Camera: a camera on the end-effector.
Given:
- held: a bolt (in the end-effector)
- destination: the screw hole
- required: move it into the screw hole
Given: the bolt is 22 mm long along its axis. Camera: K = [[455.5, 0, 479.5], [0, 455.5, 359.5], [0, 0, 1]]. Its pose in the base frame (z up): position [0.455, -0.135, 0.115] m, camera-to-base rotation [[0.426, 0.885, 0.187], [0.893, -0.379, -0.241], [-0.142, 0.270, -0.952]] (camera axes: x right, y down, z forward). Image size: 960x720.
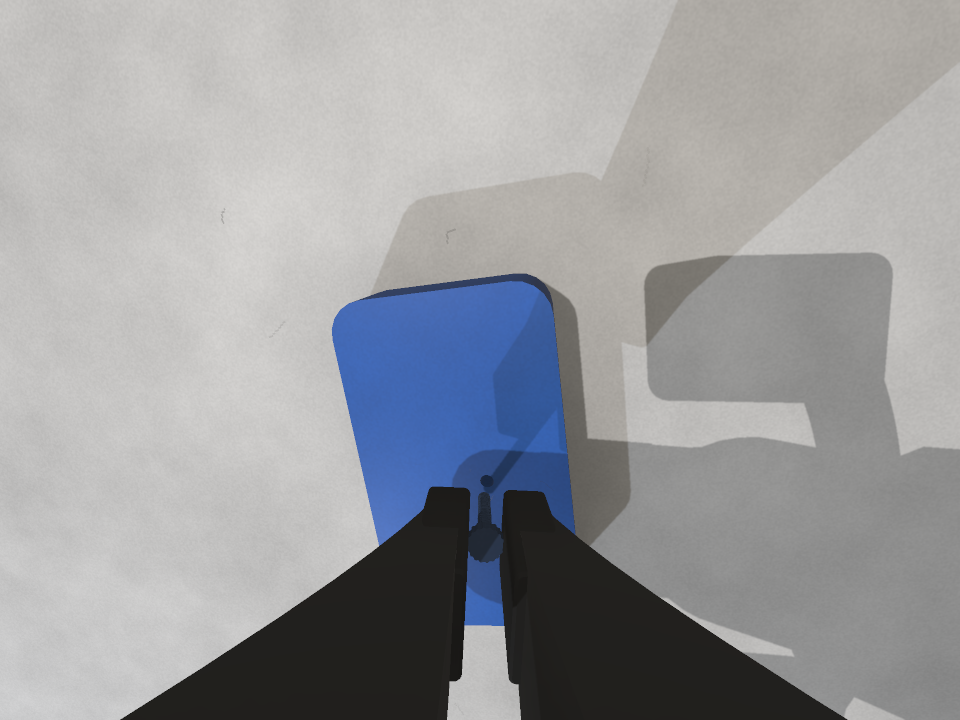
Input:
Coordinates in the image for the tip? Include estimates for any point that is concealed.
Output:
(483, 497)
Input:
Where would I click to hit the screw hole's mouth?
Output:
(486, 481)
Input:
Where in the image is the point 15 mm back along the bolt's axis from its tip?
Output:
(484, 528)
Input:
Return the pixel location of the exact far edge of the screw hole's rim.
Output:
(485, 486)
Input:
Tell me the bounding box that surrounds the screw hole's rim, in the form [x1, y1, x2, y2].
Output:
[480, 475, 493, 487]
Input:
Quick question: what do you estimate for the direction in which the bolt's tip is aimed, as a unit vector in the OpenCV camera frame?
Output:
[0.00, -0.12, 0.99]
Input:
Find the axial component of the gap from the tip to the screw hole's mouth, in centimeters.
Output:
0.1 cm
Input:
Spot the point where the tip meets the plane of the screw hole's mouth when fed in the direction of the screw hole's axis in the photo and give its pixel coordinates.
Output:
(484, 494)
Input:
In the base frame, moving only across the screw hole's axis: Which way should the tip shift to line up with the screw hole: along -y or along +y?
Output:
+y
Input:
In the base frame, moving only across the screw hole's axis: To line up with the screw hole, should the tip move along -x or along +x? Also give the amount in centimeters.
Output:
-x, 0.3 cm
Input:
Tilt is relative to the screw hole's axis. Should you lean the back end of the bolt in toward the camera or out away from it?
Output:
away
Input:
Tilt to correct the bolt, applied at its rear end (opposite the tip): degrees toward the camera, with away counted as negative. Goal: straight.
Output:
-11°
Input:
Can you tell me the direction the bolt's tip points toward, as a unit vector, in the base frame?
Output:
[0.08, -0.20, -0.98]
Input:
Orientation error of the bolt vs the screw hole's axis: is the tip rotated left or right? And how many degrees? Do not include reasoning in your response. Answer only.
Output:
Left, 6°
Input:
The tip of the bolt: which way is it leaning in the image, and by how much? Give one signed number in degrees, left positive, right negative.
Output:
6°
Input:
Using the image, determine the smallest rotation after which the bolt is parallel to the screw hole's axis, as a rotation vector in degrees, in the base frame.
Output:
[11, 5, 0]
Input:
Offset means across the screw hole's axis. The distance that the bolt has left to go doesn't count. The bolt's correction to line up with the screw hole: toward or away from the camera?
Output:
Toward
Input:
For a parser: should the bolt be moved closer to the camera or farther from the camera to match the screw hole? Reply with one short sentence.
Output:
It should be moved closer to the camera.
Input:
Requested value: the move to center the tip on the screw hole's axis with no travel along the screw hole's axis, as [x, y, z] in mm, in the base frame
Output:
[-3.1, 2.1, 0.0]
